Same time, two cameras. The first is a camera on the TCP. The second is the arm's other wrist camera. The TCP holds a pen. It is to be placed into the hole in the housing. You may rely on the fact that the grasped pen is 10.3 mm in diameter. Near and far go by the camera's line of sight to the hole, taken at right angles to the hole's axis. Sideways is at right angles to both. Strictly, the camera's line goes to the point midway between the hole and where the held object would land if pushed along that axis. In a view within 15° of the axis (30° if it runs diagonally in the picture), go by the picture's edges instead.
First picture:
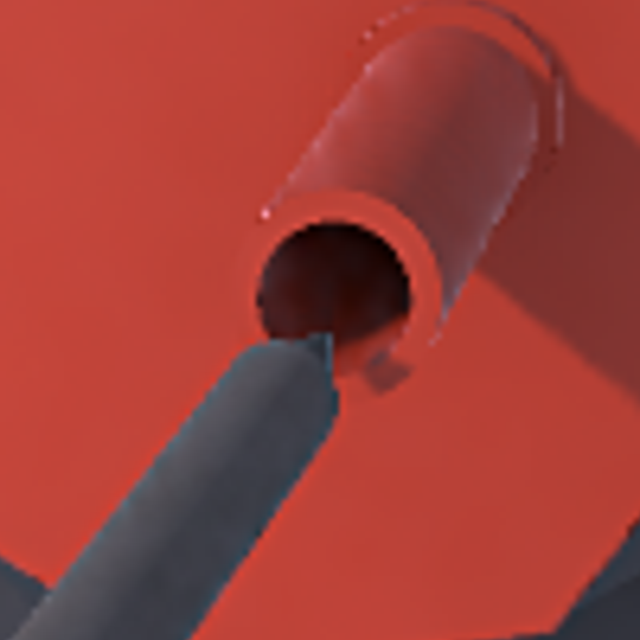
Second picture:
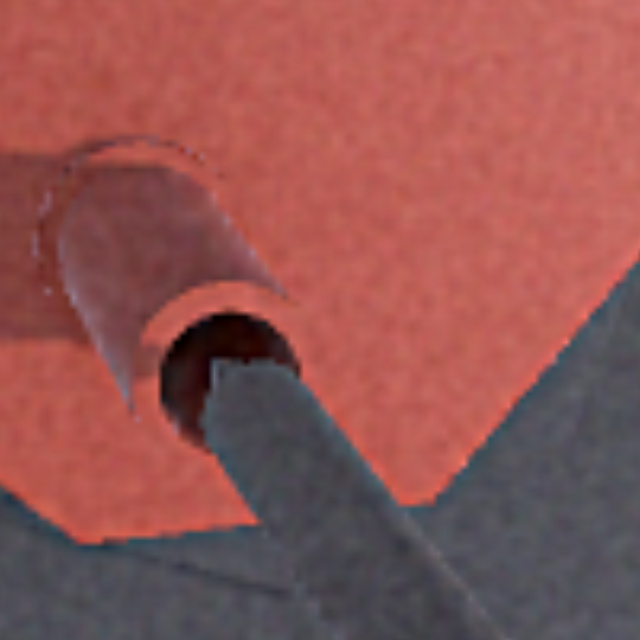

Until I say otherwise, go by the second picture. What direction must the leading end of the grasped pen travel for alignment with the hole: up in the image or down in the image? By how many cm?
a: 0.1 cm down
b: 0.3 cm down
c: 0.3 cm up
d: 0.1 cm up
b

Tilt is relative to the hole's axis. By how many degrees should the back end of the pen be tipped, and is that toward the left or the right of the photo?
2.2°, toward the left.

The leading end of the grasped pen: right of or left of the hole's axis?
left

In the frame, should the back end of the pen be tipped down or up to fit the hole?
up
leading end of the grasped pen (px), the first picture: x=325, y=338
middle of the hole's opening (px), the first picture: x=333, y=300
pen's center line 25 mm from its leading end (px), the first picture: x=244, y=449
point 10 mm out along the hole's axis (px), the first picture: x=304, y=347
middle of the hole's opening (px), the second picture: x=231, y=385
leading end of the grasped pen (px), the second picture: x=218, y=363
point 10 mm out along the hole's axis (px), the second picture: x=254, y=421
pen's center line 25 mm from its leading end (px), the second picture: x=290, y=462
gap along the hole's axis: 0.1 cm
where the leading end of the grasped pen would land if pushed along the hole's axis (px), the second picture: x=216, y=359
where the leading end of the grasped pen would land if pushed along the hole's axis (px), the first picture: x=329, y=332
